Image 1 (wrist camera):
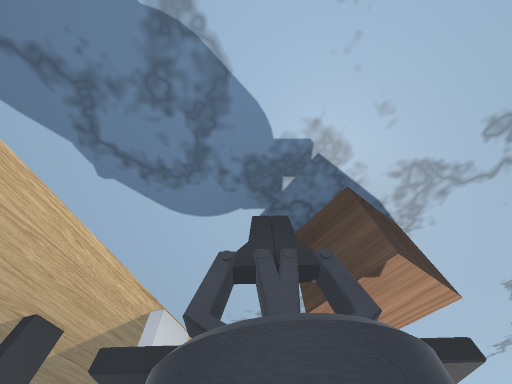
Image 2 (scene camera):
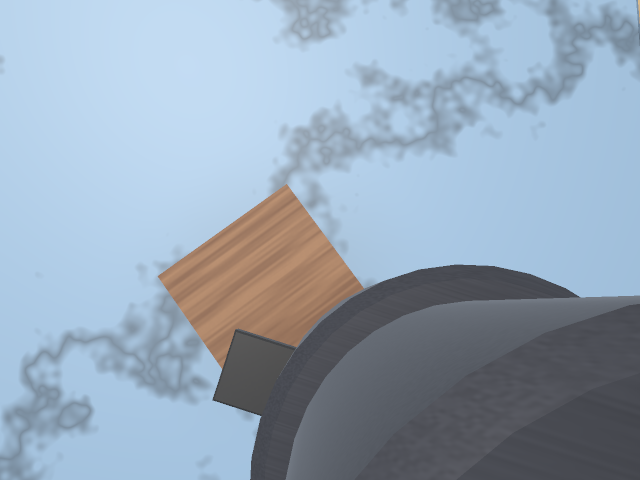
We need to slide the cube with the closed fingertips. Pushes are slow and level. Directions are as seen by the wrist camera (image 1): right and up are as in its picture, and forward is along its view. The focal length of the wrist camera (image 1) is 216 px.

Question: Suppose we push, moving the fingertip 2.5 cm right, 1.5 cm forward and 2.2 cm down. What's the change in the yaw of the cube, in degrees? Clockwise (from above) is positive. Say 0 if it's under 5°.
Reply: -30

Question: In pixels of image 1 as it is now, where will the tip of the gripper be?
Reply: [308, 256]

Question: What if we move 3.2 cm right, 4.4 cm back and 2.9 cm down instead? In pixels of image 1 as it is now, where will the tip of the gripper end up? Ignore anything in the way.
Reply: [375, 329]
